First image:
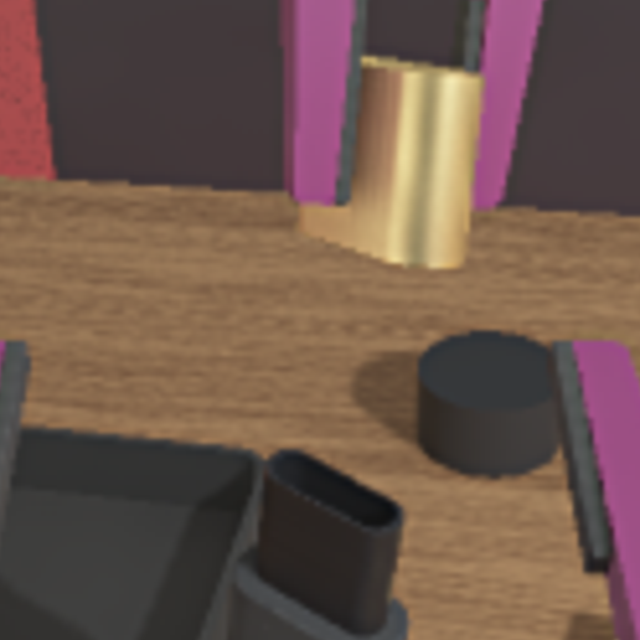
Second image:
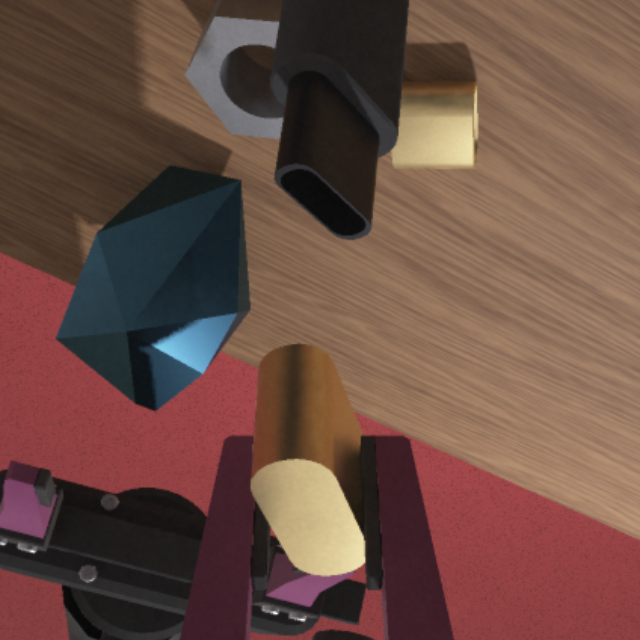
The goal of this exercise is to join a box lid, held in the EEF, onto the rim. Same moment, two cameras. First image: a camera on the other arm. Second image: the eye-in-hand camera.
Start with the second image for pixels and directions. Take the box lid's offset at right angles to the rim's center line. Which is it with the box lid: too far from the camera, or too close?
Too close to the camera, 1.7 mm.
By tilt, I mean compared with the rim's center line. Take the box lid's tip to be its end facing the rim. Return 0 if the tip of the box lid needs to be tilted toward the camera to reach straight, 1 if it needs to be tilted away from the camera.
0
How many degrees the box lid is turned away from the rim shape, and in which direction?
19° clockwise
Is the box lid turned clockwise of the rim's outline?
Yes.
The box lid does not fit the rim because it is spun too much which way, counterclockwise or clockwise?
clockwise
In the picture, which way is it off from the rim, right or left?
right
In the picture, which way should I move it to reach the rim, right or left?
left
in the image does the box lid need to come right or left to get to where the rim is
left
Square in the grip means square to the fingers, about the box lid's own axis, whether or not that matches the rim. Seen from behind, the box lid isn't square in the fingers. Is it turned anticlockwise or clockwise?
anticlockwise
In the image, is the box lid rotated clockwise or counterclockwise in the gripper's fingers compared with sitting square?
counterclockwise
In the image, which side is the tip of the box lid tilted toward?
Left
